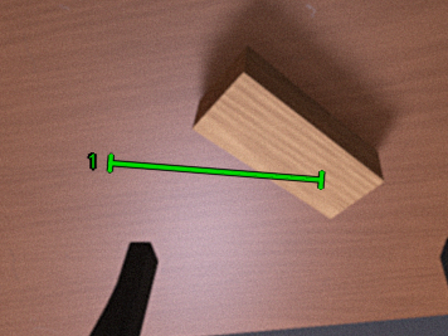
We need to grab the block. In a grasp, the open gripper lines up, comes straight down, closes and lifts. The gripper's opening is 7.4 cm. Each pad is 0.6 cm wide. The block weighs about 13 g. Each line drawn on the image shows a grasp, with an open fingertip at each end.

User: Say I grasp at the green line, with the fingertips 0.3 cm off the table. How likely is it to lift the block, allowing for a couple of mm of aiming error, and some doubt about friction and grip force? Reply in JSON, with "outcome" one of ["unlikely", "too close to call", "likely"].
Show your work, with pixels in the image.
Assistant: Open fingertips: [110, 163] and [321, 179]
Way in: a finger hits the block at [336, 212].
Answer: {"outcome": "unlikely"}
